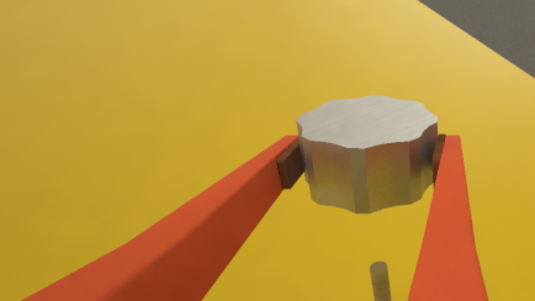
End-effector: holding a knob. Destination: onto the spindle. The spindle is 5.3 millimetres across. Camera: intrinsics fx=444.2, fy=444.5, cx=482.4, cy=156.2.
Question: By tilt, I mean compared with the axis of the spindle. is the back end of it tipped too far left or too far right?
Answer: right
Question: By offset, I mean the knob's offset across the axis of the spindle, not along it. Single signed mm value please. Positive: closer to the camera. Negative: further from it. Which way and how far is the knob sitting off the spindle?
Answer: -1.7
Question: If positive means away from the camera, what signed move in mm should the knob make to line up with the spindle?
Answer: -1.7 mm
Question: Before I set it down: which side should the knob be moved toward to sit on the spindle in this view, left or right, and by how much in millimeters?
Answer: Left, 1.8 millimeters
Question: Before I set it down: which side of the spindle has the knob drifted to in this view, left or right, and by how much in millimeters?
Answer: Right, 1.8 millimeters
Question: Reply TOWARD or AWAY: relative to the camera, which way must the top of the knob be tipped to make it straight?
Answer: TOWARD
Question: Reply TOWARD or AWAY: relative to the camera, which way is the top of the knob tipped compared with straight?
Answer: AWAY
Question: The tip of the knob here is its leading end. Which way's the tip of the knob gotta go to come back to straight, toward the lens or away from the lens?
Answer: Away
